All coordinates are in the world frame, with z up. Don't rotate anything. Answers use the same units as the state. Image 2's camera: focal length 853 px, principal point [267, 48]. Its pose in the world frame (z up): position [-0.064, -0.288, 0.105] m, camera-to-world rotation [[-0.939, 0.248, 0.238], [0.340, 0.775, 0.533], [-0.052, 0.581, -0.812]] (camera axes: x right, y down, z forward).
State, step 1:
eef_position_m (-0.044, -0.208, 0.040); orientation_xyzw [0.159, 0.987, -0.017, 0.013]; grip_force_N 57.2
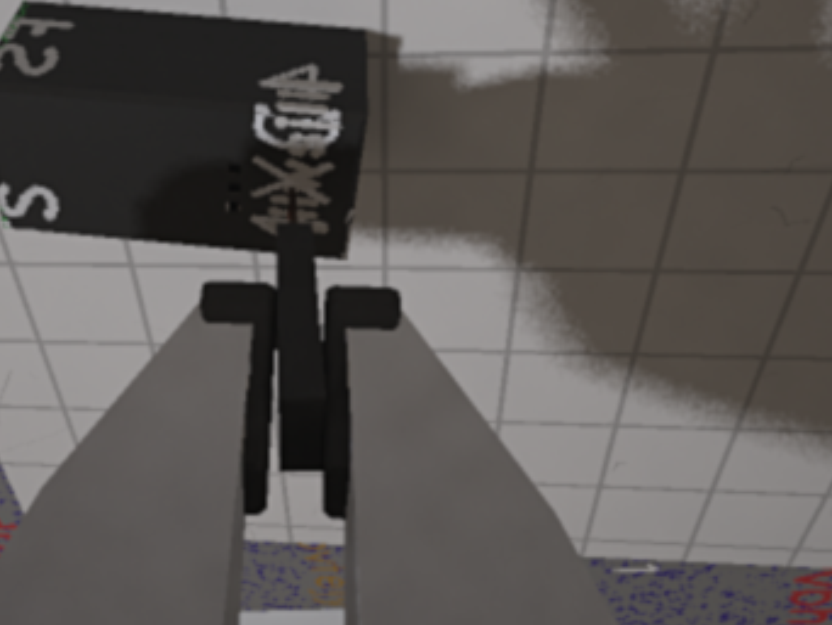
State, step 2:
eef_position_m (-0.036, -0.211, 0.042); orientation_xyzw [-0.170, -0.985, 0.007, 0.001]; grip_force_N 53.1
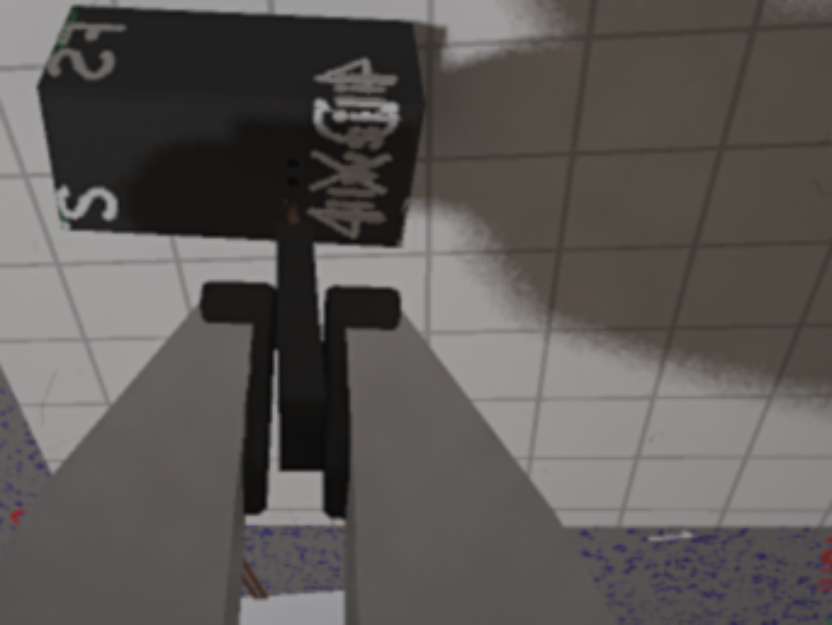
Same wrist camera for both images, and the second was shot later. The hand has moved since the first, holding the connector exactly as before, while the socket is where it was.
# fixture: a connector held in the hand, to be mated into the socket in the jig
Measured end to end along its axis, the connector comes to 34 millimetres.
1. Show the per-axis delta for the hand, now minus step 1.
(0.008, -0.003, 0.002)

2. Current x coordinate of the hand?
-0.036

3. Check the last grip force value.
53.1 N

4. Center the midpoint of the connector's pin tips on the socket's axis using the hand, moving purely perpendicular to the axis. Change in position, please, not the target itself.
(0.000, -0.001, 0.000)
